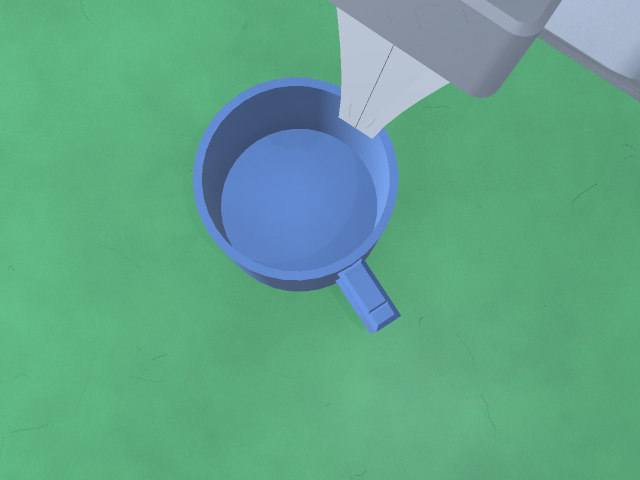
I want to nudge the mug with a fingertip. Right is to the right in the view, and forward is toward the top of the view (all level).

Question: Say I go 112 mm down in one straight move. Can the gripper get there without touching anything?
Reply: No
